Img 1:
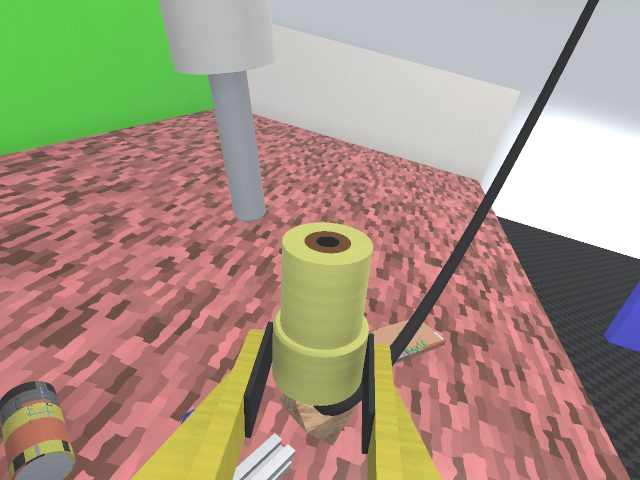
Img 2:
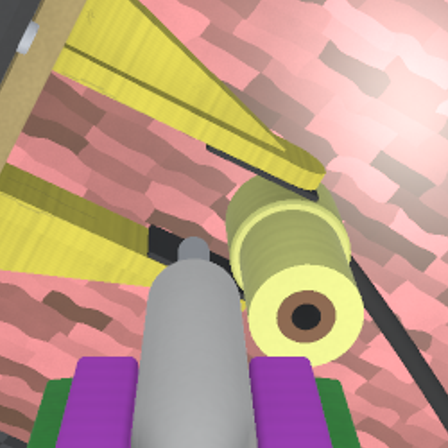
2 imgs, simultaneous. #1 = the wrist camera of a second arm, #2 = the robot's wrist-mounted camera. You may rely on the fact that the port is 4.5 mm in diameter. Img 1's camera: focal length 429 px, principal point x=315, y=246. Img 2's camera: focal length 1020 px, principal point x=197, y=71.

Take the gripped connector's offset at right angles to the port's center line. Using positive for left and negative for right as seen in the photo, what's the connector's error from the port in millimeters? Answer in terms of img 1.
+12 mm
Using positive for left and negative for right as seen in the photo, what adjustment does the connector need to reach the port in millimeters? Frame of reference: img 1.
-12 mm
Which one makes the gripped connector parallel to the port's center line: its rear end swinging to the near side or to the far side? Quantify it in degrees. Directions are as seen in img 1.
Far side, 4°
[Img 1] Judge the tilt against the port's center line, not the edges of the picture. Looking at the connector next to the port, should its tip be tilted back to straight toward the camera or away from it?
Its tip should be tilted back toward the camera.
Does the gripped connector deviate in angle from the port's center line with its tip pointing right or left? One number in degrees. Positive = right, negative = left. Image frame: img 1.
7
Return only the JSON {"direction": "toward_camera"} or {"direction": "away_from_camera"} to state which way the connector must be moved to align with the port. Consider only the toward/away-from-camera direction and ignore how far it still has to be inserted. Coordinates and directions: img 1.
{"direction": "away_from_camera"}
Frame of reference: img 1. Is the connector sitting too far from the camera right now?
No
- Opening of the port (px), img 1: x=327, y=241
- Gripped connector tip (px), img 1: x=250, y=216
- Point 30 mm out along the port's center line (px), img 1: x=341, y=72
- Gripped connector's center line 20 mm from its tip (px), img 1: x=222, y=42
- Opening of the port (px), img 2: x=306, y=316
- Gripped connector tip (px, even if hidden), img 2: x=193, y=250
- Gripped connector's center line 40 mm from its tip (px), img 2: x=193, y=396
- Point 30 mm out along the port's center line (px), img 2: x=339, y=447
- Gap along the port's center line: 15 mm
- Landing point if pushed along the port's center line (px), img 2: x=190, y=202
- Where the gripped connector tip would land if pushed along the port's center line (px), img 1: x=252, y=312
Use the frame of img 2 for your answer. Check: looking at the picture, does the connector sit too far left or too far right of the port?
Too far left
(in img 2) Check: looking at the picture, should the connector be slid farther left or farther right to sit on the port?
Farther right
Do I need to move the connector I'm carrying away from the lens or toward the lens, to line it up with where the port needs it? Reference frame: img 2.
I need to move it away from the lens.
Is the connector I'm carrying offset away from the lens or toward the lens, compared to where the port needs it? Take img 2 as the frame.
It's offset toward the lens.
